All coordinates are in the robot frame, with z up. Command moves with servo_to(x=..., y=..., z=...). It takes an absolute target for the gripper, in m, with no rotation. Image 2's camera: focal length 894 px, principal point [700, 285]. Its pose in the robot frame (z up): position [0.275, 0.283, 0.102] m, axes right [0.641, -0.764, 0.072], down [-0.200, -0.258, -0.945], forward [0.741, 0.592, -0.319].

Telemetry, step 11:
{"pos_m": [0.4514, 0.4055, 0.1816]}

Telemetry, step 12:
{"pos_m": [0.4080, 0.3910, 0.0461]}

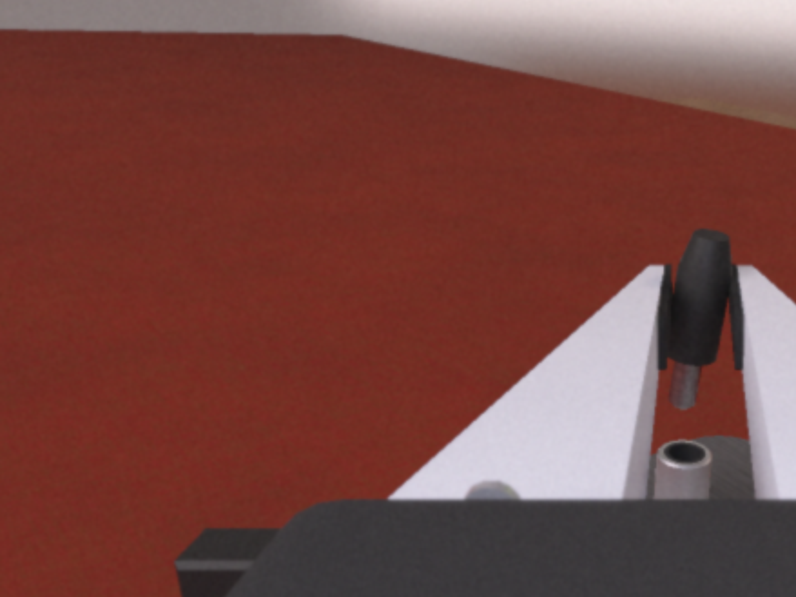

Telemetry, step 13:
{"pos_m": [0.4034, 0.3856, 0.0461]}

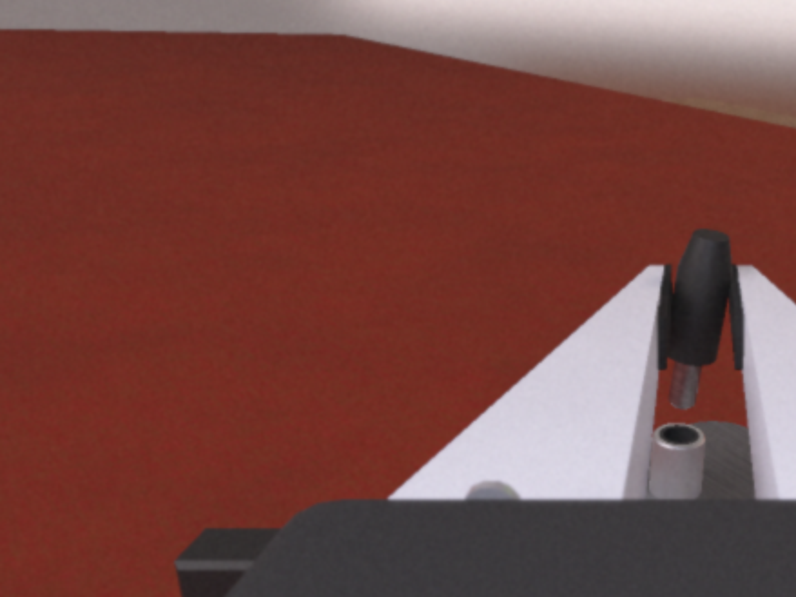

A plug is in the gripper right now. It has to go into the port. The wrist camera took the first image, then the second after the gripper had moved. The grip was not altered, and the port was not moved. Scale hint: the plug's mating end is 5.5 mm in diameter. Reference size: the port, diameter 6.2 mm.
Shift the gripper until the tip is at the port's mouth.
servo_to(x=0.4027, y=0.3850, z=0.0399)

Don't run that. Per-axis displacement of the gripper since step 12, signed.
[-0.0046, -0.0054, 0.0000]
